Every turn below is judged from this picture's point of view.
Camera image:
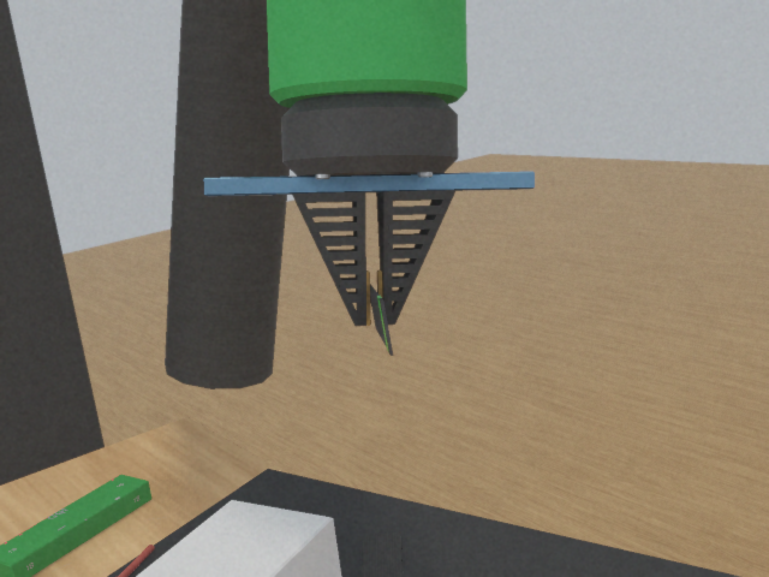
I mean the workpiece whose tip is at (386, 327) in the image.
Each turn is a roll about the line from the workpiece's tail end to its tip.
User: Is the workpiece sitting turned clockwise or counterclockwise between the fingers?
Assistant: Counterclockwise
